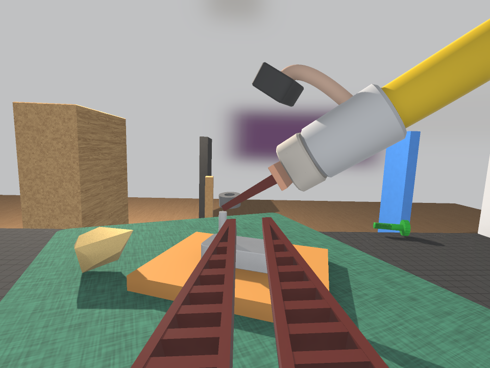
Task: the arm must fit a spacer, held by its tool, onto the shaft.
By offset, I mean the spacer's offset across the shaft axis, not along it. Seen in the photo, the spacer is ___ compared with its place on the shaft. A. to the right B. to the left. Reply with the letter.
A

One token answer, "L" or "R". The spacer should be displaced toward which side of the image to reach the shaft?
L

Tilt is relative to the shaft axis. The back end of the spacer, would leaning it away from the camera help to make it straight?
Yes

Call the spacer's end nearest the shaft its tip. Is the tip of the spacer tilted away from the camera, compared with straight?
Yes

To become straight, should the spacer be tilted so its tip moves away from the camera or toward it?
It should be tilted so its tip moves toward the camera.
